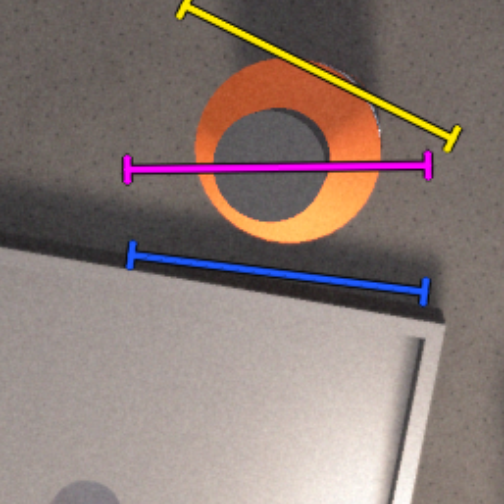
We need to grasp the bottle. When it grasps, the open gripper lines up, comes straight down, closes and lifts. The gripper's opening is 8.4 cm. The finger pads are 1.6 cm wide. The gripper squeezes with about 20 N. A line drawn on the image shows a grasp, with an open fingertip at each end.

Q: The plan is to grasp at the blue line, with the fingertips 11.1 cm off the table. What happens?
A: The fingers miss it, and close on air.
